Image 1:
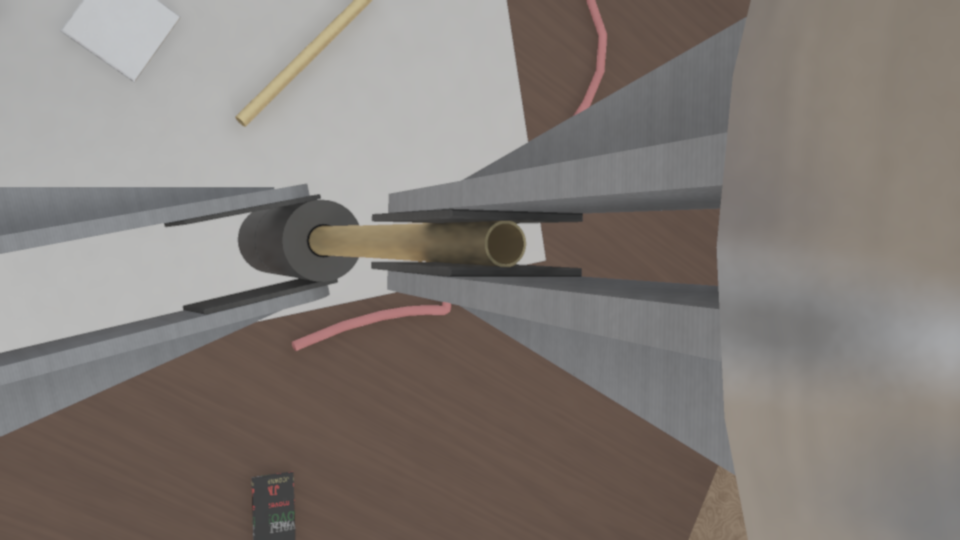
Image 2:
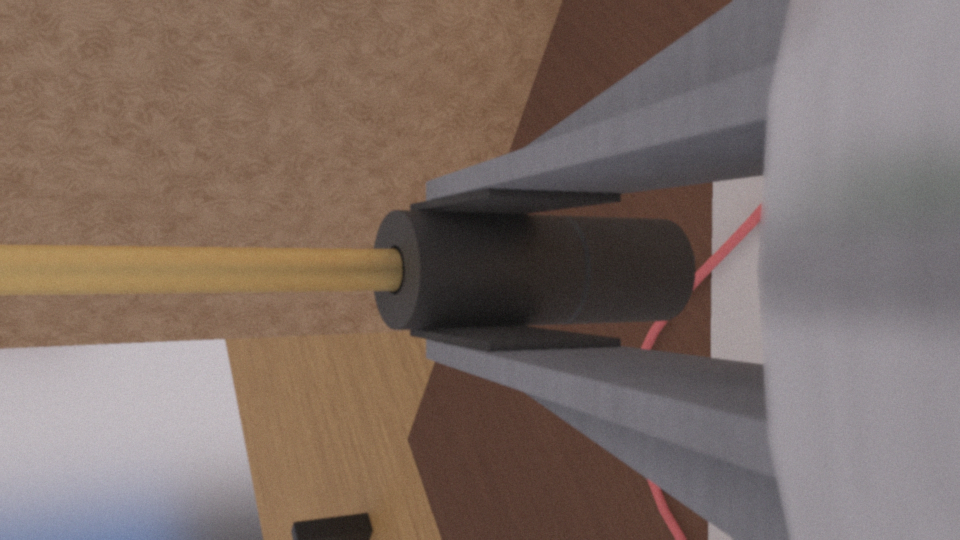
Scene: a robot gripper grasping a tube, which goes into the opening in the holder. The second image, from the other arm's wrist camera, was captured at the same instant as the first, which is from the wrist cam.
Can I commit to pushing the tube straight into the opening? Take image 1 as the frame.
Yes. It's lined up and straight, so push it straight in.
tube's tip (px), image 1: (323, 240)
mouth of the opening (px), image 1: (323, 240)
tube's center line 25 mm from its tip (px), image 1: (355, 241)
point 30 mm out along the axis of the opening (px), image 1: (362, 241)
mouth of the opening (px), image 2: (394, 270)
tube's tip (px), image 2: (393, 269)
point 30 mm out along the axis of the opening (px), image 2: (207, 270)
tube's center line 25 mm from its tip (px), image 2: (240, 269)
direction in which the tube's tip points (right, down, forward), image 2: [0.88, 0.00, 0.48]
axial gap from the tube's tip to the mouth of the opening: 0.0001 m
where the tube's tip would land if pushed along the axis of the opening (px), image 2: (394, 269)
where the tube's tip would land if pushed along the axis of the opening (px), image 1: (323, 240)
